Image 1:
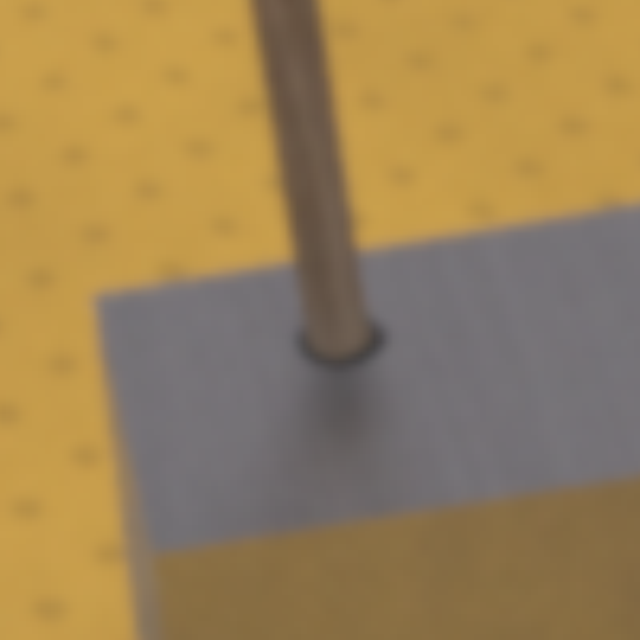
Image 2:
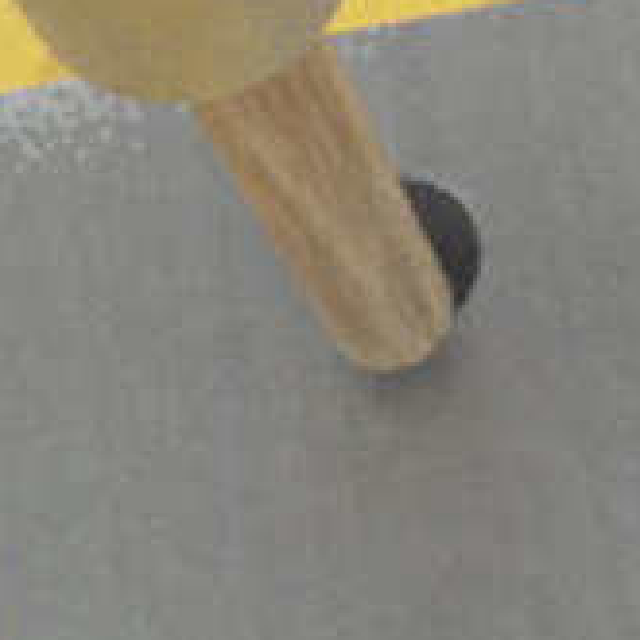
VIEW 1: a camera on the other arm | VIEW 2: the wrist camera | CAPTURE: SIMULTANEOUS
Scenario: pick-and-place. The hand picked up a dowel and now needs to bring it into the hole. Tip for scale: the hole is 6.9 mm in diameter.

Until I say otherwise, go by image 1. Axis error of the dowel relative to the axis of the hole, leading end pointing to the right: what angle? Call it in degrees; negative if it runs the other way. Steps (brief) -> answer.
Leading end at (339, 342)
30 mm back along its center line: (291, 46)
If it were straight, that would be at (319, 44)
The difference has a component of 27.2 px to the left
At about 13.54 px/mm, that's 27.2 / 13.54 = 2.0 mm
Its rear end leans asin(2.0 / 30) = 4° that way, so its leading end points to the right
=> 4
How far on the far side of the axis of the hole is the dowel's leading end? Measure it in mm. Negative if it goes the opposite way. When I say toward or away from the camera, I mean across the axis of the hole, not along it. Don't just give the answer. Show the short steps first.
Image 1: leading end at (339, 342), hole at (340, 337)
Image 2: leading end at (391, 313), hole at (399, 253)
Let g be the gap along the axis, d the offset away from image 1's camera, and s the offset to the right in image 1
s ≈ -0.1 mm
In image 1 it looks -0.5 mm out along the axis: 0.75 g + 0.66 d = -0.5
In image 2 it looks -2.3 mm out along the axis: 0.3 g + 0.92 d - 0.25 s = -2.3
Solving: g = 2.2 mm, d = -3.2 mm
=> -3.2
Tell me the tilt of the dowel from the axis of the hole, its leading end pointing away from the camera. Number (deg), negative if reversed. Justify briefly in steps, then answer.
If it were straight, the dowel would be seen about 48° from end-on
It's seen about 49° from end-on
Its rear end leans 49 - 48 = 1° further from the camera, so its leading end points nearer to the camera
=> -1
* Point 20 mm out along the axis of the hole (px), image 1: (327, 145)
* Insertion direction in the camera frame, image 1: [0.18, 0.76, 0.62]
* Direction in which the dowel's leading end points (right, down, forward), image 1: [0.24, 0.76, 0.60]
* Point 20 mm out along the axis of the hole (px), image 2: (354, 94)
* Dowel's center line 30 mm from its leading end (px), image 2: (253, 61)
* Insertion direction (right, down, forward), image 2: [-0.05, 0.42, 0.90]
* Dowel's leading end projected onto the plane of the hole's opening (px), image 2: (396, 329)
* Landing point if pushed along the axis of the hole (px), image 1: (341, 363)
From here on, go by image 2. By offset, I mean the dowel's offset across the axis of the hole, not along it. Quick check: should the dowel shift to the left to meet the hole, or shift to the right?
It should shift to the right.
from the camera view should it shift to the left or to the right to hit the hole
to the right
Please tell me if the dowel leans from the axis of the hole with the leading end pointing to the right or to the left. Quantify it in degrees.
Right, 4°
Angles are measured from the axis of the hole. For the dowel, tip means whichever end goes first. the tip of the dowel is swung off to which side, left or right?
right
